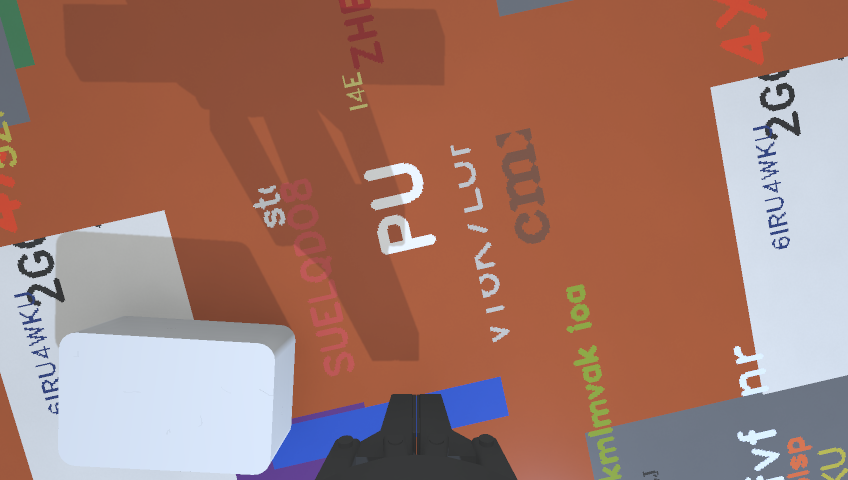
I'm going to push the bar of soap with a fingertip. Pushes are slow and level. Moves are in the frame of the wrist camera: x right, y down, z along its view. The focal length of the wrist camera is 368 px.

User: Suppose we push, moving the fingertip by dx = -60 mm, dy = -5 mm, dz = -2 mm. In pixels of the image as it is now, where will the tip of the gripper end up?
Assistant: [265, 398]

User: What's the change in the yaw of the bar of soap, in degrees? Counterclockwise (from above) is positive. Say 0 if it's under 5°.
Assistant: 0
